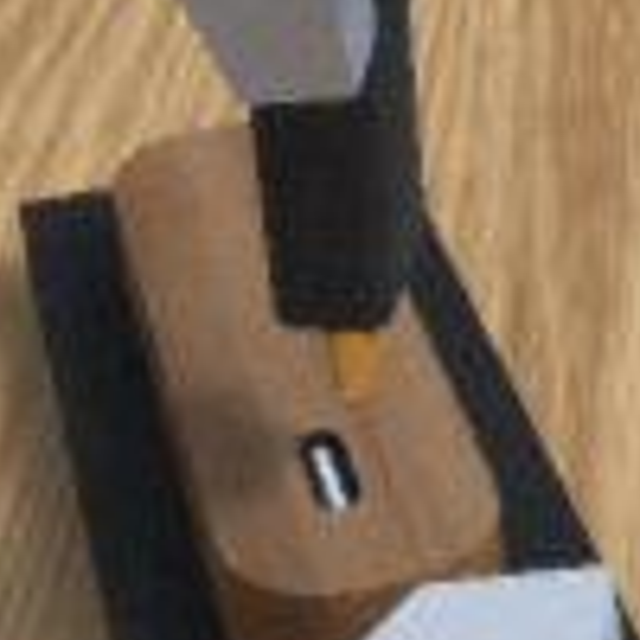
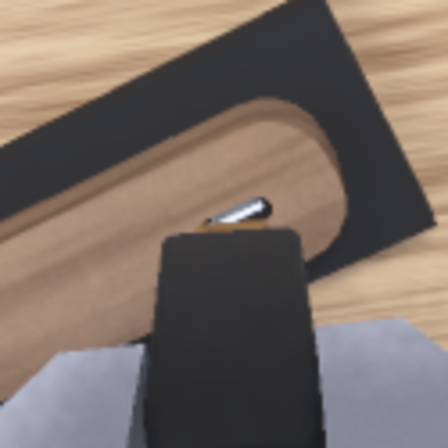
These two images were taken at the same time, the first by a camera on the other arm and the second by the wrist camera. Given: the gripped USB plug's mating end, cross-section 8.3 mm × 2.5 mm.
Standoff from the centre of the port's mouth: 9.0 mm
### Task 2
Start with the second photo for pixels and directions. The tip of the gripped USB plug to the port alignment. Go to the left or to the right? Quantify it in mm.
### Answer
0.4 mm right
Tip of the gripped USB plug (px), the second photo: [232, 231]
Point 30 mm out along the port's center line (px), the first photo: [290, 73]
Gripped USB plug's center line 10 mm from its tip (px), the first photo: [349, 231]
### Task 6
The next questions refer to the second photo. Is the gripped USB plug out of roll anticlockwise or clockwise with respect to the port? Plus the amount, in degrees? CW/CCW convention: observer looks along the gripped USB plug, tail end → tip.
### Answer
24.3 deg clockwise
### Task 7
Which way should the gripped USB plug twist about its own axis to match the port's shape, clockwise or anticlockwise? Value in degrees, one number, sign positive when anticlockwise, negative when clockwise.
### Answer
24.3
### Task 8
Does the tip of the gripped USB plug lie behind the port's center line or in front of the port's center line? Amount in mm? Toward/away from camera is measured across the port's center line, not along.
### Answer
2.8 mm in front
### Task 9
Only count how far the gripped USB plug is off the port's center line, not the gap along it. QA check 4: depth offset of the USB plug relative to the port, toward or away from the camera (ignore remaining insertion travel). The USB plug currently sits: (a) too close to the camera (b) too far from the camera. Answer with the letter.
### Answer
a
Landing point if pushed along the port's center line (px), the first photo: [371, 469]
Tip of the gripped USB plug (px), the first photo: [361, 359]
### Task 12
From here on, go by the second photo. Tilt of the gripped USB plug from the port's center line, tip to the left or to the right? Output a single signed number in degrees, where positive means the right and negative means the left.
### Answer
-1.7
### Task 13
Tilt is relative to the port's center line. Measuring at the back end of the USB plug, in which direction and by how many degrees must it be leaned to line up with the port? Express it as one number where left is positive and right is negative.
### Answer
+1.7°
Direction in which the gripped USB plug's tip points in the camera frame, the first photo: [0.01, 0.86, 0.52]
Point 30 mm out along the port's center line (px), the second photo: [230, 360]
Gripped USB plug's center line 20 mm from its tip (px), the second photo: [233, 327]
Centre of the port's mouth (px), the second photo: [236, 219]
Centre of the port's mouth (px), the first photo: [328, 468]
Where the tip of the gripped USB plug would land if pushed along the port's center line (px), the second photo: [233, 197]
